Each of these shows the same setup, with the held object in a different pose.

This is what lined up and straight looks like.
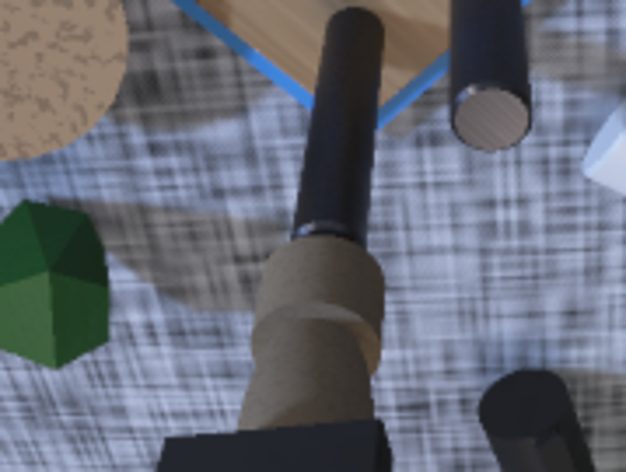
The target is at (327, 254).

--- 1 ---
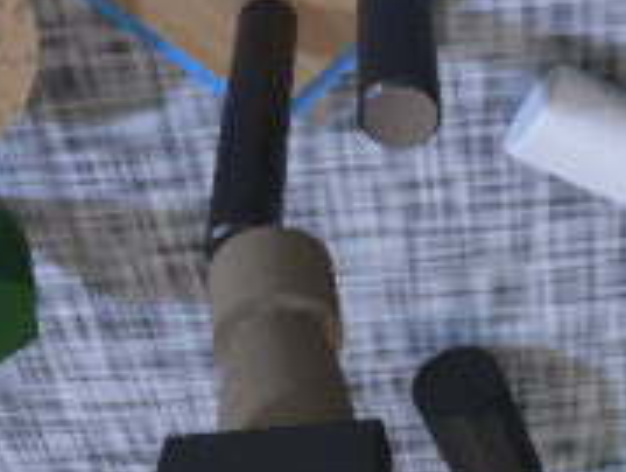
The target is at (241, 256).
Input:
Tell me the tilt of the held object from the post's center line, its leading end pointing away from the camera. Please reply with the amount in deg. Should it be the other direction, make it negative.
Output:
1
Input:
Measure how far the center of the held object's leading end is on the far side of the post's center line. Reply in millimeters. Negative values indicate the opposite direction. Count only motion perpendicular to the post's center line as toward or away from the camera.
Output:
-1.4
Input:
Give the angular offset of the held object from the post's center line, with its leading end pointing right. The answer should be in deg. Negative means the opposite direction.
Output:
-6
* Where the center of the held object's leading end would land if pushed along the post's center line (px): (273, 250)
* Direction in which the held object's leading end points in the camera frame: [-0.16, -0.63, 0.76]

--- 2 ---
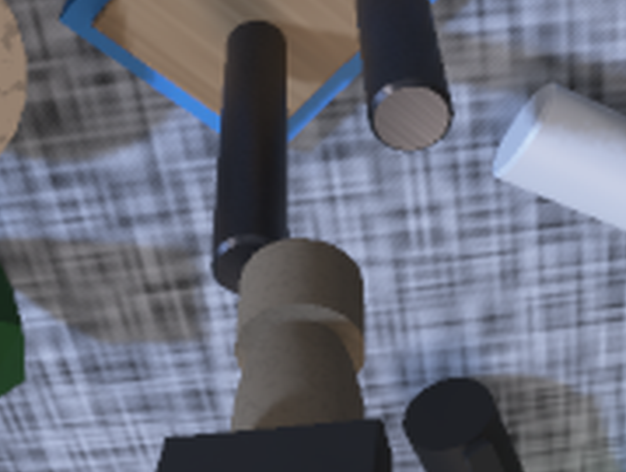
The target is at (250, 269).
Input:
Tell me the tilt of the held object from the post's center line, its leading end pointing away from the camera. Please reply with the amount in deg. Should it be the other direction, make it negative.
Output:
-1
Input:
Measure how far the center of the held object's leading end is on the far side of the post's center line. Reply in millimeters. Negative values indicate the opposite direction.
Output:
1.6
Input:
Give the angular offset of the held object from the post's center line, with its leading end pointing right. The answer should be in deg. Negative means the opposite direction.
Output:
2
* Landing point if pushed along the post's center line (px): (301, 279)
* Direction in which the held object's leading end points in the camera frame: [-0.07, -0.61, 0.79]

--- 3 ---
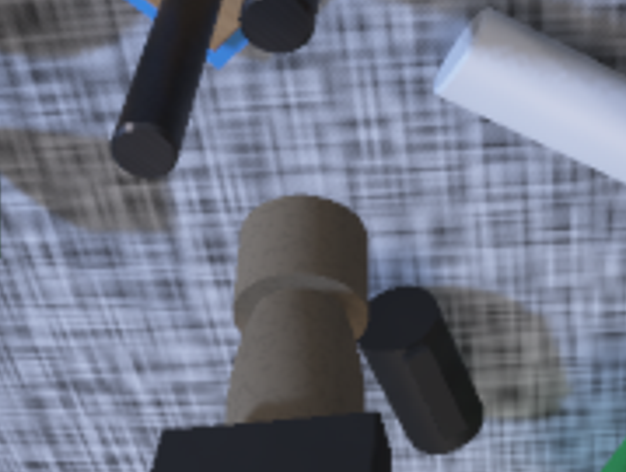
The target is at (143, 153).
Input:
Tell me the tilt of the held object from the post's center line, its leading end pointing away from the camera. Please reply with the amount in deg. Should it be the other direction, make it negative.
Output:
-6
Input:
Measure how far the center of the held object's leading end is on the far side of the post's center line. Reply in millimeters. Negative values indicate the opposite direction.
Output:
-10.6
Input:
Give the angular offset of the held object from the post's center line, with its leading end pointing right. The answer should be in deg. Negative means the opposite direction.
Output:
-4
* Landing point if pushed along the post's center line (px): (318, 125)
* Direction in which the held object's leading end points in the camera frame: [-0.04, -0.73, 0.68]

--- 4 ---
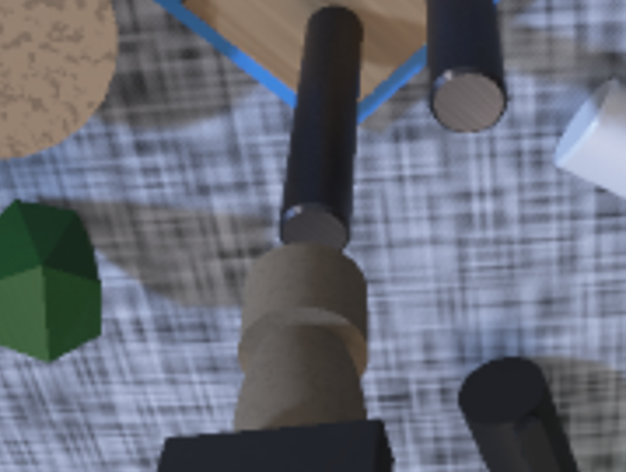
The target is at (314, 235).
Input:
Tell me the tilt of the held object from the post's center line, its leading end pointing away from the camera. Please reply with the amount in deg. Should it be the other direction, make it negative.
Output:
1
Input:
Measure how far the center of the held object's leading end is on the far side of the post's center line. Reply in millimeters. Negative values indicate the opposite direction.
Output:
-1.7
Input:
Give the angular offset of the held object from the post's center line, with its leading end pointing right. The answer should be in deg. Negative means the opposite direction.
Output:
-2
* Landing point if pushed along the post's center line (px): (312, 225)
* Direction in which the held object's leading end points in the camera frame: [-0.06, -0.59, 0.80]

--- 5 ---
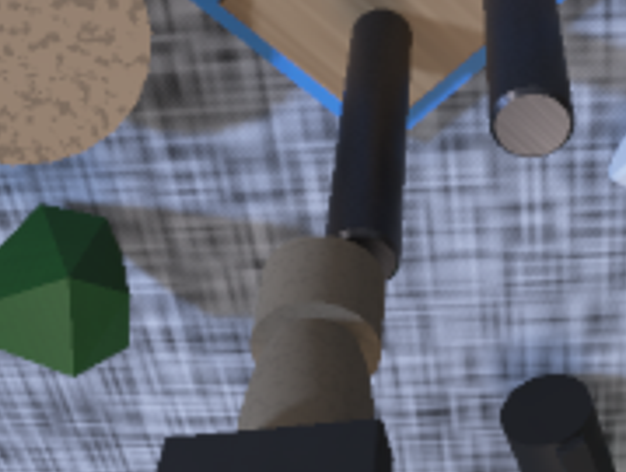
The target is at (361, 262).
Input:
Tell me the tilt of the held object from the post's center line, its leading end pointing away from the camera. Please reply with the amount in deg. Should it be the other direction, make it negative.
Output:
0
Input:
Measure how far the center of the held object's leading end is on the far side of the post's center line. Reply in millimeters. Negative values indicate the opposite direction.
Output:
1.6
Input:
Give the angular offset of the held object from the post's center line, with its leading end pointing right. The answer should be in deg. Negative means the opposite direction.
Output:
0
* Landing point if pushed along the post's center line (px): (325, 268)
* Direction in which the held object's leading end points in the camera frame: [0.01, -0.62, 0.79]

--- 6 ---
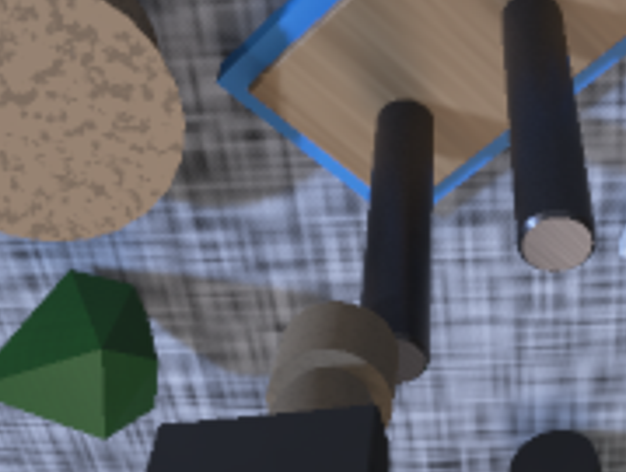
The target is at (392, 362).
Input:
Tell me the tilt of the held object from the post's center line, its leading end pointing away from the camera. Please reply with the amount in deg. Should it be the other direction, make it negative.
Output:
14
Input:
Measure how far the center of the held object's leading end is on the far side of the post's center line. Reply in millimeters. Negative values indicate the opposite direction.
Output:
-3.4
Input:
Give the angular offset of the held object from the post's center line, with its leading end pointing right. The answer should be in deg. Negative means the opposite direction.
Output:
3
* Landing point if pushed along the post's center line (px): (341, 338)
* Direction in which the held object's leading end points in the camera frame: [0.04, -0.41, 0.91]

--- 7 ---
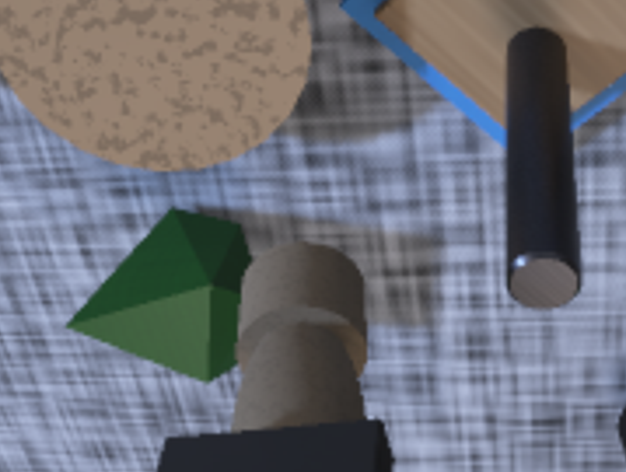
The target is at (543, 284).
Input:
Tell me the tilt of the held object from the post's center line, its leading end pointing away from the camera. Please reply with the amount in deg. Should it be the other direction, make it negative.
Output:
2
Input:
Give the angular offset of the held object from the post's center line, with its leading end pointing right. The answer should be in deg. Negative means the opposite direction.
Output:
-6
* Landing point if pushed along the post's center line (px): (307, 270)
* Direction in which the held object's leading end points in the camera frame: [-0.06, -0.60, 0.80]
